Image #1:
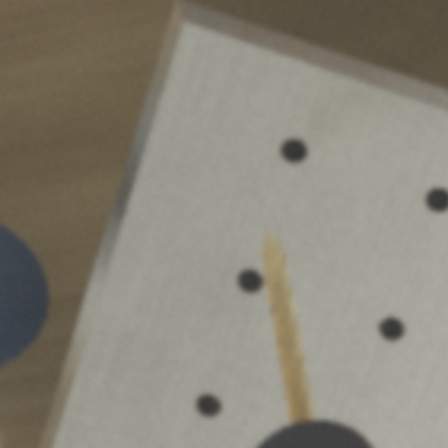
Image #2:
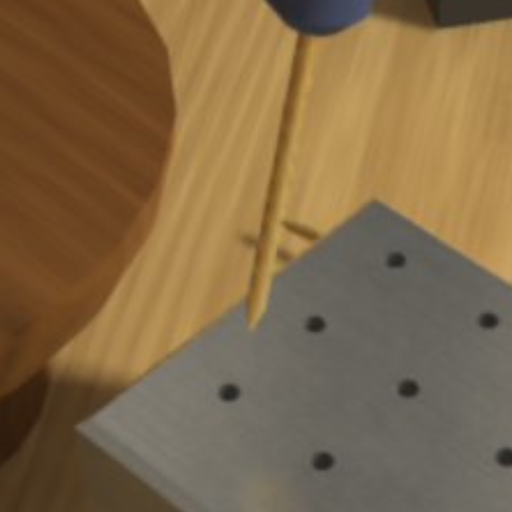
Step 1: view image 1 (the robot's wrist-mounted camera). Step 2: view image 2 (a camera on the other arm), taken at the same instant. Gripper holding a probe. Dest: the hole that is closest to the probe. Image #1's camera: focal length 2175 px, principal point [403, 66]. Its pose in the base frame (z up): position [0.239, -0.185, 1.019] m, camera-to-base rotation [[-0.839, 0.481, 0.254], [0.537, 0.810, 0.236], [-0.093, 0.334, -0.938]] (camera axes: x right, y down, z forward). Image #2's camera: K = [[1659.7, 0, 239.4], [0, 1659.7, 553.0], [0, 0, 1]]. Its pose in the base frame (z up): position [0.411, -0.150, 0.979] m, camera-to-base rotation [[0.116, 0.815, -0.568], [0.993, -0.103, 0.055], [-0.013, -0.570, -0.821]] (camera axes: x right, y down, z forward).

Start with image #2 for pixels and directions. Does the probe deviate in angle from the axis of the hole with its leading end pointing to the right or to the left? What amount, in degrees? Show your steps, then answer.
Leading end at [250, 330]
30 mm back along its center line: [305, 54]
If it were straight, that would be at [247, 87]
The difference has a component of 59.3 px to the right
At about 11.78 px/mm, that's 59.3 / 11.78 = 5.0 mm
Its tail end leans asin(5.0 / 30) = 10° that way, so its leading end points to the left
So: left, 10°
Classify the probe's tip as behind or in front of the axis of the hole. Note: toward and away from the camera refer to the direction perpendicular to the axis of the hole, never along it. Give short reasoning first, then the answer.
Image #2: leading end at [250, 330], hole at [229, 392]
Image #1: leading end at [269, 233], hole at [294, 150]
Let g be the gap along the axis, d the offset away from image #2's camera, and s the offset to the right in image #2
s ≈ 2.3 mm
In image #2 it looks 6.0 mm out along the axis: 0.65 g + 0.76 d - 0.01 s = 6.0
In image #1 it looks 7.1 mm out along the axis: 0.4 g - 0.67 d + 0.63 s = 7.1
Solving: g = 11.3 mm, d = -1.7 mm
So: in front
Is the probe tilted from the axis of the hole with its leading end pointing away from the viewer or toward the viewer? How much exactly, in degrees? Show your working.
Leading end at [250, 330]
30 mm back along its center line: [305, 54]
If it were straight, that would be at [247, 87]
The difference has a component of 40.0 px away from the viewer
At about 7.72 px/mm, that's 40.0 / 7.72 = 5.2 mm
Its tail end leans asin(5.2 / 30) = 10° that way, so its leading end points toward the viewer
So: toward, 10°
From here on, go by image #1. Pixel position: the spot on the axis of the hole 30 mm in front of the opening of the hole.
[236, 301]
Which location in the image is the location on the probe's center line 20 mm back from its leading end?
[291, 361]
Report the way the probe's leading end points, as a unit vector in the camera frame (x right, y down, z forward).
[-0.14, -0.40, 0.91]
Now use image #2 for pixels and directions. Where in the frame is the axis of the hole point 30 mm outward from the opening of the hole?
[222, 175]
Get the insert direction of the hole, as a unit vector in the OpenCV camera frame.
[0.01, 0.57, 0.82]
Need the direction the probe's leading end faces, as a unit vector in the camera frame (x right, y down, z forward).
[-0.15, 0.70, 0.70]
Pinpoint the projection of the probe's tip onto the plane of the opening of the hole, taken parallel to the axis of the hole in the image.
[251, 404]
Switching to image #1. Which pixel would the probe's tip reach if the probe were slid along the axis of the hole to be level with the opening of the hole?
[289, 180]
